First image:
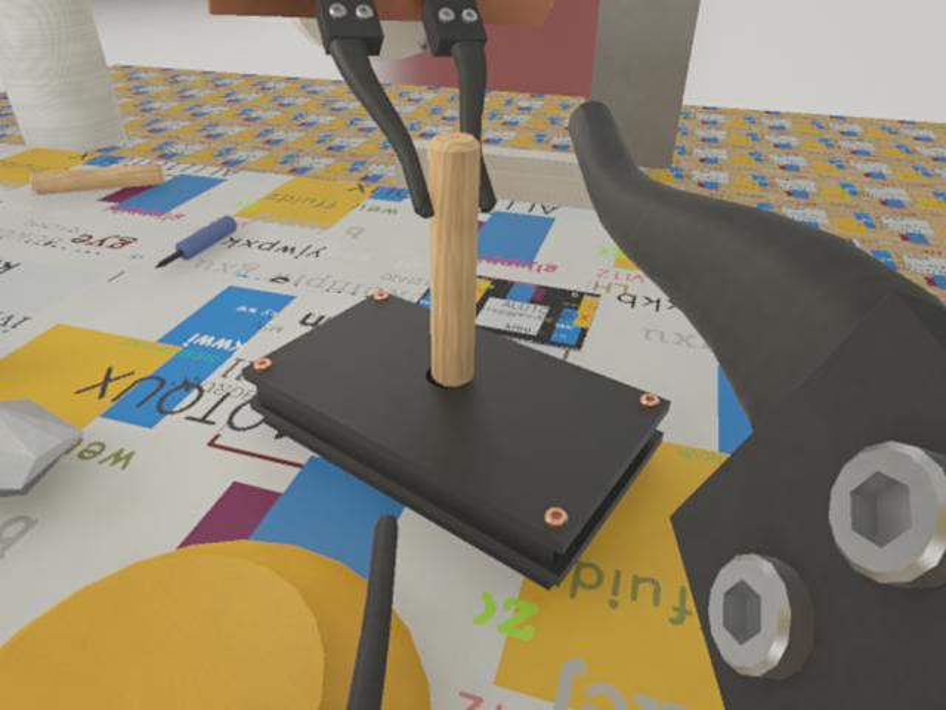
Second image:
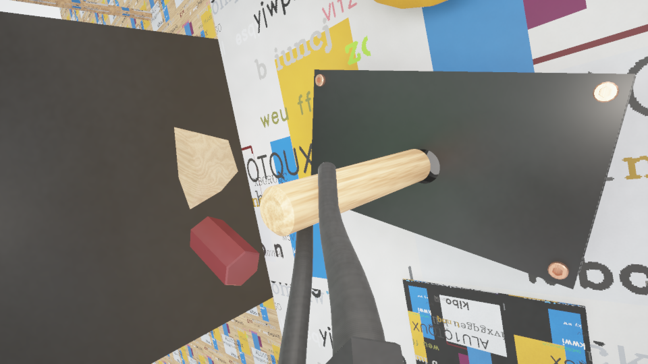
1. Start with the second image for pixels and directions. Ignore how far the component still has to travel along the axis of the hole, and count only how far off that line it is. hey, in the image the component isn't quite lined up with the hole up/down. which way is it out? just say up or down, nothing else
up
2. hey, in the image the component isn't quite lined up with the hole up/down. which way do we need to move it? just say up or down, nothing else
down
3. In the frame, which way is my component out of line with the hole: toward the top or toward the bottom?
top
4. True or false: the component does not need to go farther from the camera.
True
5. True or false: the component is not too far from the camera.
False
